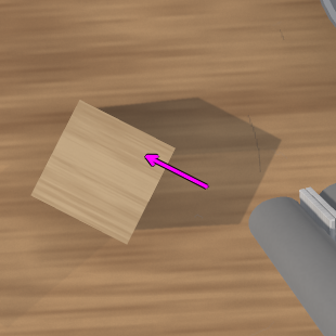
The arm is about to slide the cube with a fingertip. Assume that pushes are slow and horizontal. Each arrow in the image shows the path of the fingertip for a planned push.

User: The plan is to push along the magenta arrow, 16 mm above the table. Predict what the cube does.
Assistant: It slides, and turns counterclockwise by about 15° (seen from above).

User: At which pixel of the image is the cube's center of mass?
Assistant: (101, 170)

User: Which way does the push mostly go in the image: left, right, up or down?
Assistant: left

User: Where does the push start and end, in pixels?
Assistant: From (206, 186) to (147, 156)
